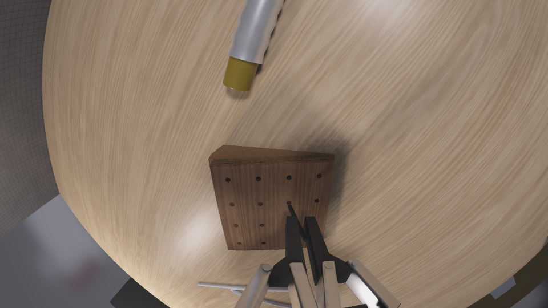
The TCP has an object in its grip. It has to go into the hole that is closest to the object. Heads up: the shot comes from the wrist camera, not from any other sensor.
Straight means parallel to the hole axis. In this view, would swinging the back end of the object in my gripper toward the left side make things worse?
No
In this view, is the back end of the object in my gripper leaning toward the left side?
No
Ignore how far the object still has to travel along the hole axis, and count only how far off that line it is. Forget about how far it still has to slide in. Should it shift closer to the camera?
No
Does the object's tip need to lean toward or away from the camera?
It needs to lean away from the camera.
